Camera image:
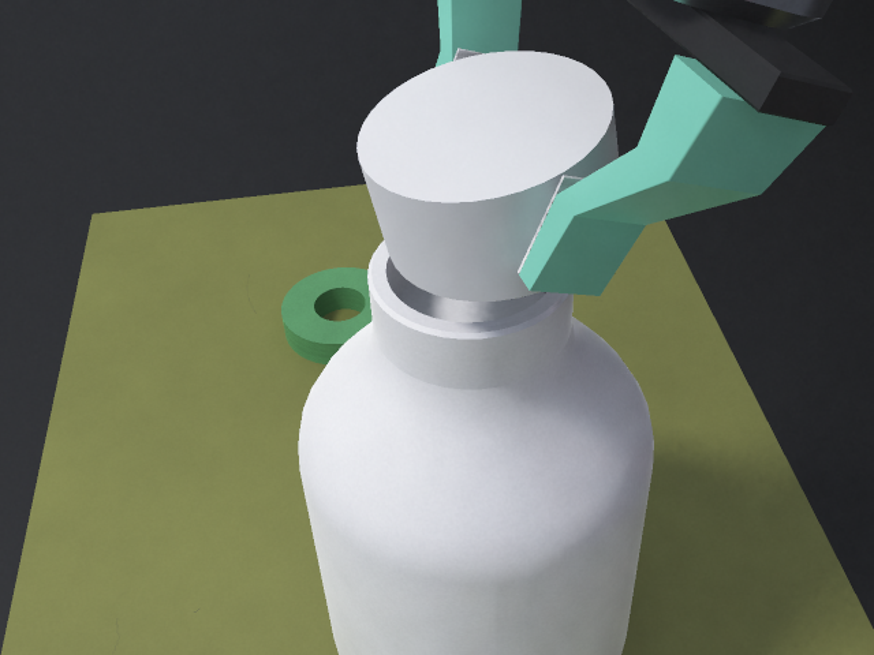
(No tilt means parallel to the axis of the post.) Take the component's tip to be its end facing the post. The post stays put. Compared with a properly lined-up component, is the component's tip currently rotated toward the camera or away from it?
The tip is rotated 3° away from the camera.

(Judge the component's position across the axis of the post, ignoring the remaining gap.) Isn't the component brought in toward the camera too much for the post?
Yes

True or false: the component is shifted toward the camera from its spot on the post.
True

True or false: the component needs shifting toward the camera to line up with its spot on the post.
False

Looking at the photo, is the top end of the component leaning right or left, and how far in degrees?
Left, 9°

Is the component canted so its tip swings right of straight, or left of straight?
Right

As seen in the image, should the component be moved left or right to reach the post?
Left
